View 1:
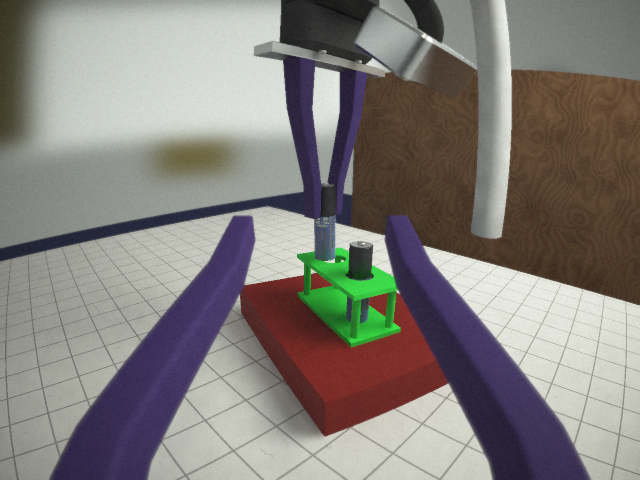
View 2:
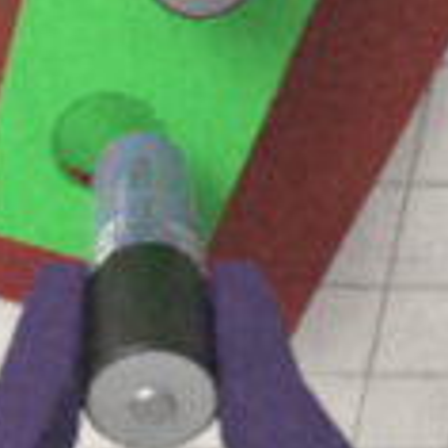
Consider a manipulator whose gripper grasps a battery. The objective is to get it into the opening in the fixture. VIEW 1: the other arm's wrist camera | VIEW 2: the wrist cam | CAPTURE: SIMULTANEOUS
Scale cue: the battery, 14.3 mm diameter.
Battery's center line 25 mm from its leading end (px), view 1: (324, 222)
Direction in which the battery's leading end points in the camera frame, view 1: [0.01, 0.96, 0.29]
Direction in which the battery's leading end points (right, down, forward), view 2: [-0.03, -0.59, 0.81]

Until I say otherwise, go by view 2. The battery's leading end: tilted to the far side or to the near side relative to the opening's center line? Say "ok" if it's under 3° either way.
ok
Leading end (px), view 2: (142, 176)
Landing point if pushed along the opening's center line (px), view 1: (324, 258)
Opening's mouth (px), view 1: (333, 258)

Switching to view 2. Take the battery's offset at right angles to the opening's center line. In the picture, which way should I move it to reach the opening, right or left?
left

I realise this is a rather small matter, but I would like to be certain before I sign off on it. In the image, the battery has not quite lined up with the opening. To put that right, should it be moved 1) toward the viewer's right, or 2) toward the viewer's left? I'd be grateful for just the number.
2
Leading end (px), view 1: (324, 257)

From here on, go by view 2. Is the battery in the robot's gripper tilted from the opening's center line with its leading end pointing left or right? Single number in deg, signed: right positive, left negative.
-1
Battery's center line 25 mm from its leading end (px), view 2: (146, 268)
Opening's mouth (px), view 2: (111, 150)
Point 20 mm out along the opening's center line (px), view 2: (107, 216)
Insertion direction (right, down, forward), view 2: [-0.01, -0.58, 0.81]
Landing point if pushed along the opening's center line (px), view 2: (142, 174)
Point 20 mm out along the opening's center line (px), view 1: (334, 230)

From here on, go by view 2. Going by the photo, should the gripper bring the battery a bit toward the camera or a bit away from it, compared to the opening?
A bit toward the camera, 4 mm.

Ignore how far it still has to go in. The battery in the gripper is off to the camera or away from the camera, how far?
Away from the camera, 4 mm.

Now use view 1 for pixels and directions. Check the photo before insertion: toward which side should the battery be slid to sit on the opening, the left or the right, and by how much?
The right, 6 mm

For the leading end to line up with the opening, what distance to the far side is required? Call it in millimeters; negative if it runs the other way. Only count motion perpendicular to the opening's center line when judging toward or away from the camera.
1
